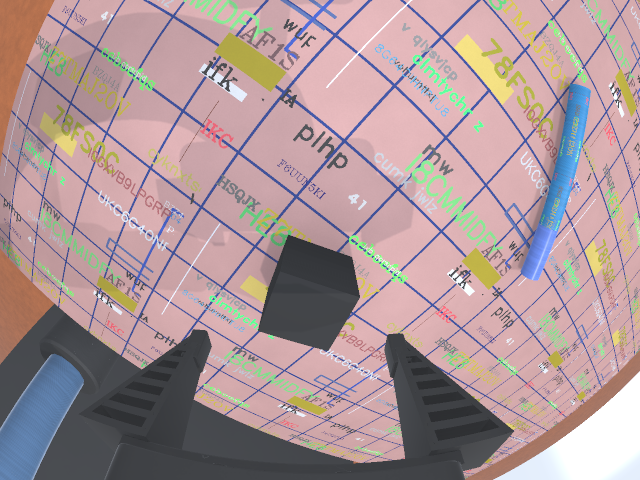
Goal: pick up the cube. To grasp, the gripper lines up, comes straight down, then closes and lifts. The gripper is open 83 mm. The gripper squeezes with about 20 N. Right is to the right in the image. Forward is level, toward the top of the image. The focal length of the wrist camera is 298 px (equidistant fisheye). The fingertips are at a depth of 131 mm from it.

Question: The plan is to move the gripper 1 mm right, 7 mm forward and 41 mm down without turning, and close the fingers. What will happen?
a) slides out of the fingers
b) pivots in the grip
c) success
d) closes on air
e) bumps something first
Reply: c

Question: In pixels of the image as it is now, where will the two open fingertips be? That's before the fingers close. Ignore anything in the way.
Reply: (230, 279) and (375, 281)
